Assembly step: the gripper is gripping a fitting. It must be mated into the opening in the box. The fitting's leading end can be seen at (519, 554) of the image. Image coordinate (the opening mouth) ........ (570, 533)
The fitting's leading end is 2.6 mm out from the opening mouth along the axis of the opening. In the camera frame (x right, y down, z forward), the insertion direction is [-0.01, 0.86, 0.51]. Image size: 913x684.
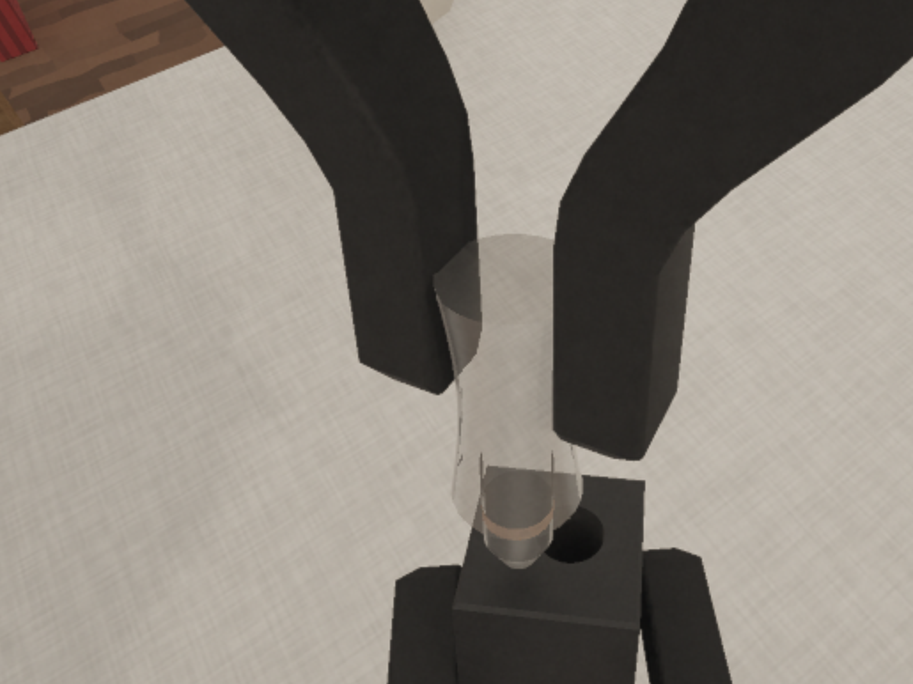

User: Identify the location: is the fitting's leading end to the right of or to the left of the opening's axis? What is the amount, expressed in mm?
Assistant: 5.0 mm left
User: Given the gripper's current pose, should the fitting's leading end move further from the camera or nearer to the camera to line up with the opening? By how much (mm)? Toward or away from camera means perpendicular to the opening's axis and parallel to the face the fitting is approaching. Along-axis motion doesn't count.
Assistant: 4.3 mm further
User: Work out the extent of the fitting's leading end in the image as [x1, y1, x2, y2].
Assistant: [502, 539, 535, 569]
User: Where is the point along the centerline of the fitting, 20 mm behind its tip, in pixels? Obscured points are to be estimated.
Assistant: (514, 396)
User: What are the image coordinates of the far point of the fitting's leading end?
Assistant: (519, 539)
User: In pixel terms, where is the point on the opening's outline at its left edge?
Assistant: (536, 533)
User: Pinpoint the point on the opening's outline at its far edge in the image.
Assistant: (569, 505)
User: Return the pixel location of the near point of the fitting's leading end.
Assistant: (518, 569)
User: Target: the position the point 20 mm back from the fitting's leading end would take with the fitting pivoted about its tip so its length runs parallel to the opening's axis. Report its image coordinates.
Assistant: (514, 396)
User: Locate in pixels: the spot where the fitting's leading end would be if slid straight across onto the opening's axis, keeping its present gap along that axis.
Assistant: (570, 516)
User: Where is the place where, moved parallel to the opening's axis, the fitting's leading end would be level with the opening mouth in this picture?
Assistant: (519, 571)
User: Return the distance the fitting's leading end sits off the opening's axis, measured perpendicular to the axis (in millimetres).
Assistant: 6.5
